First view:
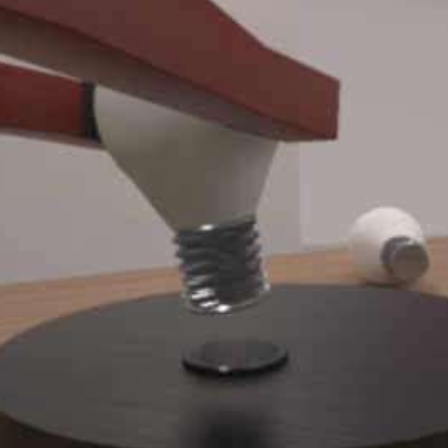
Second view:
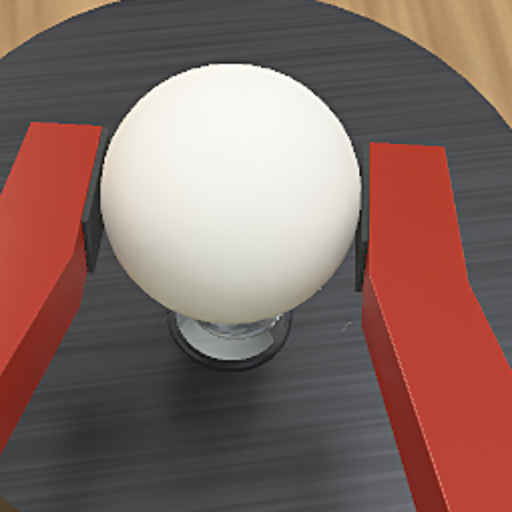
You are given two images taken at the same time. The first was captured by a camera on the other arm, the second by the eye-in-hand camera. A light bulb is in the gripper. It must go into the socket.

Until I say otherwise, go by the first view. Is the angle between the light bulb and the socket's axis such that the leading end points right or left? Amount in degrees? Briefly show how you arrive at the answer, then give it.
Leading end at (228, 301)
30 mm back along its center line: (199, 148)
If it were straight, that would be at (222, 145)
The difference has a component of 23.1 px left
At about 5.43 px/mm, that's 23.1 / 5.43 = 4.3 mm
Its top leans asin(4.3 / 30) = 8° that way, so its leading end points right
Answer: Right, 8 degrees
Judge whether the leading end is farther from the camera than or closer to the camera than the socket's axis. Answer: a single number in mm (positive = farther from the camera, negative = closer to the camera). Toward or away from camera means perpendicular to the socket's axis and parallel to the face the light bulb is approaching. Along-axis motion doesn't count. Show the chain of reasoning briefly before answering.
The first view: leading end at (228, 301), socket at (235, 351)
The second view: leading end at (235, 291), socket at (230, 309)
Let g be the gap along the axis, d the offset away from the first view's camera, and s the offset to the right in the first view
s ≈ -1.1 mm
In the first view it looks 9.9 mm out along the axis: 0.96 g + 0.29 d = 9.9
In the second view it looks 0.5 mm across the axis (right is positive): -0.68 d + 0.74 s = 0.5
Solving: g = 10.9 mm, d = -1.9 mm
Answer: -1.9
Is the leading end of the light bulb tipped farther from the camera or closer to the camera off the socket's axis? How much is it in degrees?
Farther, 3 degrees
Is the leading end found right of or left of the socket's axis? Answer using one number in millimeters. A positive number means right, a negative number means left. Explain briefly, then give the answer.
Leading end at (228, 301), socket at (235, 351)
Gap along the axis ≈ 10.9 mm
Pushed straight in, it lands at (230, 354)
Its miss has a component of 5.5 px left
Scale that way ≈ 5.09 px/mm
Offset = 5.5 / 5.09 = 1.1 mm
Answer: -1.1
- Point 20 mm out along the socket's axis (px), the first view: (232, 253)
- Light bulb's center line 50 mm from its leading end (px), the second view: (228, 151)
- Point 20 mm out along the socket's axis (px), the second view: (237, 251)
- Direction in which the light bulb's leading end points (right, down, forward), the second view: [0.05, 0.41, 0.91]
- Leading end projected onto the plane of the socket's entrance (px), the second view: (231, 321)
